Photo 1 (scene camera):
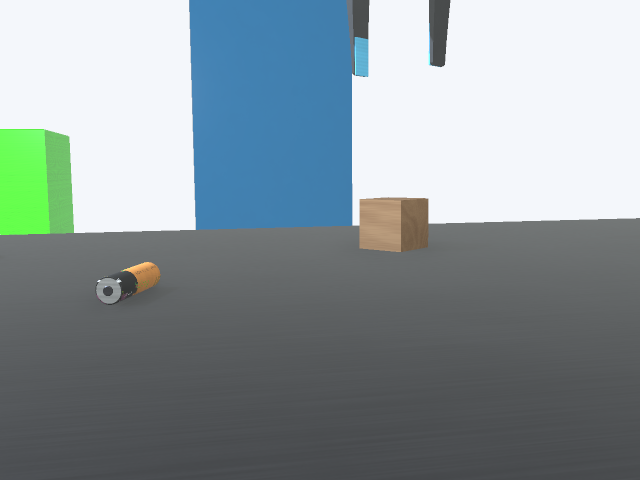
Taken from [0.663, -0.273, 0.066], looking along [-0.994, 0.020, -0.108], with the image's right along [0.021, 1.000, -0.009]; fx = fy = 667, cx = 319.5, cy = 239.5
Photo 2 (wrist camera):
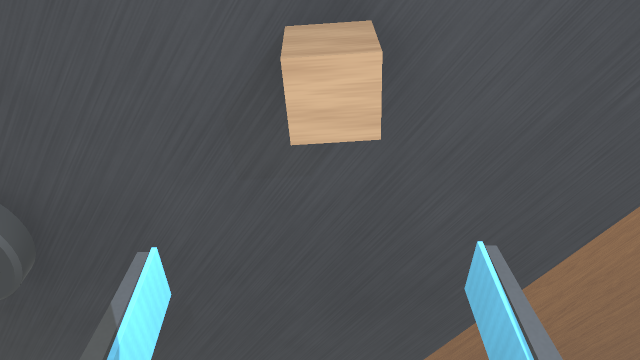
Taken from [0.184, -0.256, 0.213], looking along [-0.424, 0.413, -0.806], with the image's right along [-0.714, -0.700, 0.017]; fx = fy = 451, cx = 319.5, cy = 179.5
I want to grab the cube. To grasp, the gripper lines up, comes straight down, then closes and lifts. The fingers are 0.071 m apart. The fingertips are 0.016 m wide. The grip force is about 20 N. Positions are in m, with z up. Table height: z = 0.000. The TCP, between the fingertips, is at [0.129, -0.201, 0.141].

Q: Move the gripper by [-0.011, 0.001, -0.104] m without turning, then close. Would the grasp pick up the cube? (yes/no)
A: yes
